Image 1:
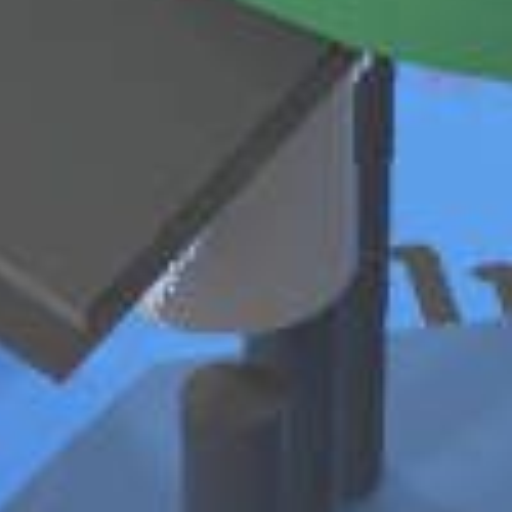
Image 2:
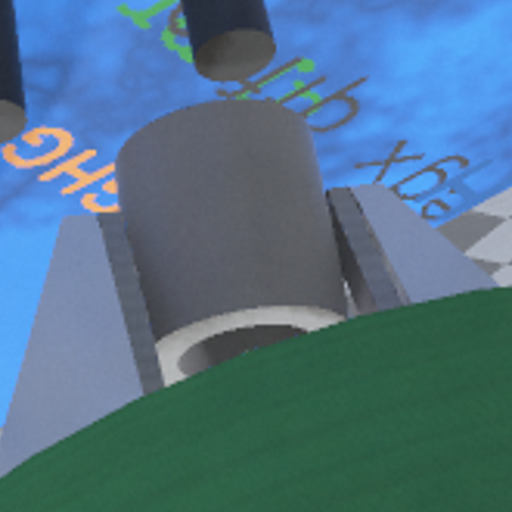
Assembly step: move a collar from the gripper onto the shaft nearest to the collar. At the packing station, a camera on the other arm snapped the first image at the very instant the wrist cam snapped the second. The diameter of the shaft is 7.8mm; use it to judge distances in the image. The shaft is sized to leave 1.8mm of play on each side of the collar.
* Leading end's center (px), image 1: (232, 263)
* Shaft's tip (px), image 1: (233, 394)
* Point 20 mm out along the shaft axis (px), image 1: (233, 177)
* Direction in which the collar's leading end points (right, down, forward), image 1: [0.09, 0.75, 0.65]
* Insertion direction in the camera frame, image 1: [0.06, 0.73, 0.68]
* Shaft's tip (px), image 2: (235, 56)
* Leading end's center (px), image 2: (213, 152)
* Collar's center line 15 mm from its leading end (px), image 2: (238, 302)
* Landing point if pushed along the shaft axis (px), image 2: (196, 72)
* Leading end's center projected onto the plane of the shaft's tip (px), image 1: (232, 360)

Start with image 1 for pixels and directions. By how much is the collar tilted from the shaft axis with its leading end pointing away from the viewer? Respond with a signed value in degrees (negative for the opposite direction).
-2

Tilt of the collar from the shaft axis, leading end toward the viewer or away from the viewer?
Toward

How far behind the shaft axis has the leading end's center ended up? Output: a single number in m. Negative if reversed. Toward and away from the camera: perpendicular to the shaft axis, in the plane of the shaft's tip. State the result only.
0.0039

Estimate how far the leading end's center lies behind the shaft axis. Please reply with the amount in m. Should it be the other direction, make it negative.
0.0039

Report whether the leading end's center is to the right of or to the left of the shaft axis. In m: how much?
Left, 0.0001 m

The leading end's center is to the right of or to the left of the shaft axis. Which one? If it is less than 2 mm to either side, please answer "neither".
neither

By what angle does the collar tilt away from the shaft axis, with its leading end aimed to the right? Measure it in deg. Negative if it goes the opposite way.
2

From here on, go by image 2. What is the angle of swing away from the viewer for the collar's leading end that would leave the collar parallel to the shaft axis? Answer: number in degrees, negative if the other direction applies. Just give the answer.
3

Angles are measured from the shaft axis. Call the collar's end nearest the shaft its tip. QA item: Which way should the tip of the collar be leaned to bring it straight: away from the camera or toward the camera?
The tip should be leaned 3° away from the camera.

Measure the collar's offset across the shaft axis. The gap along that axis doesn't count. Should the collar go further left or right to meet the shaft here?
right

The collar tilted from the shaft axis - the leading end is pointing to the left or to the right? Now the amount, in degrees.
Right, 1°
